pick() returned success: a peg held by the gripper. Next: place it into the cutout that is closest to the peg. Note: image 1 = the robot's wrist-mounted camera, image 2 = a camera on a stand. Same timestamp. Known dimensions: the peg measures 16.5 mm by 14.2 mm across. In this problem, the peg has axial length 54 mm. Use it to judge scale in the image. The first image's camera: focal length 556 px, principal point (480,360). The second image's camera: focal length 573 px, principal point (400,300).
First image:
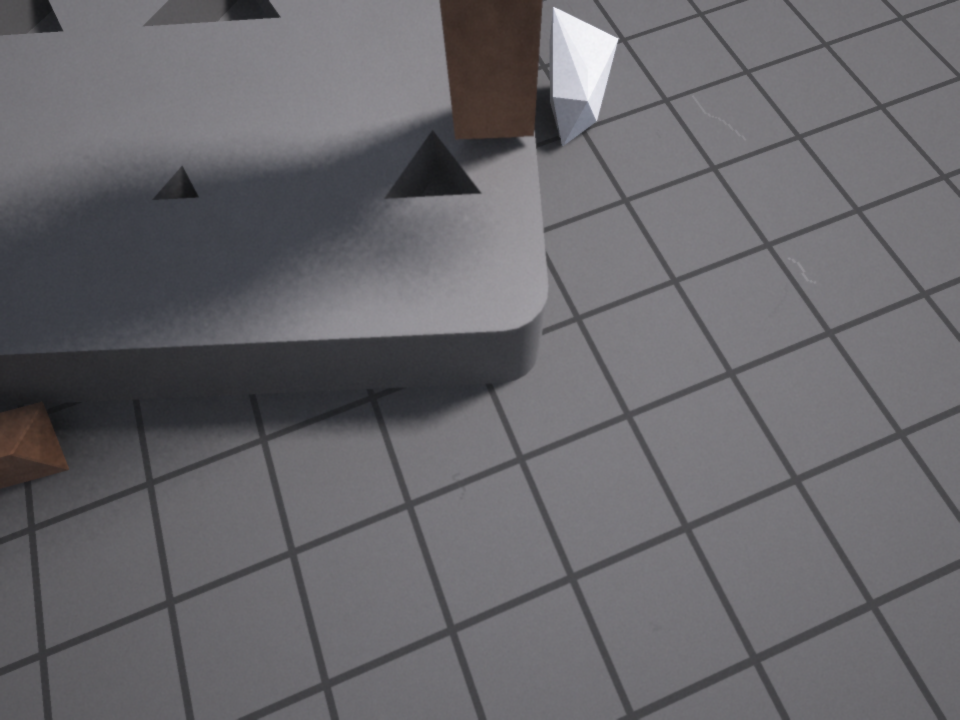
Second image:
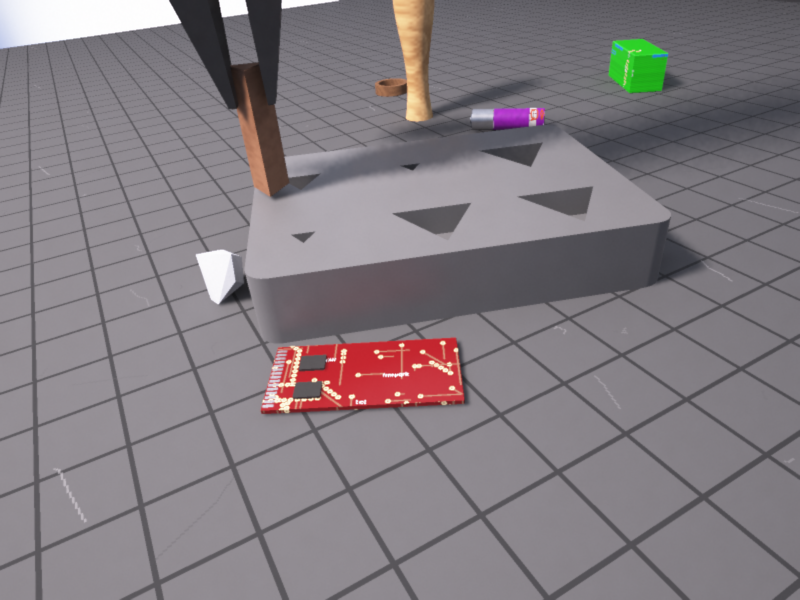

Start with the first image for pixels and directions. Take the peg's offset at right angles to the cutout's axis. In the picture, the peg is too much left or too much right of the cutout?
Too much right
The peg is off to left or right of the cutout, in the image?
Right
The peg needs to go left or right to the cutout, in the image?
Left
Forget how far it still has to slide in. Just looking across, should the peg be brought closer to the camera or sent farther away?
closer
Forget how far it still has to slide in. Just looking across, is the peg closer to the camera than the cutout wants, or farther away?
farther away
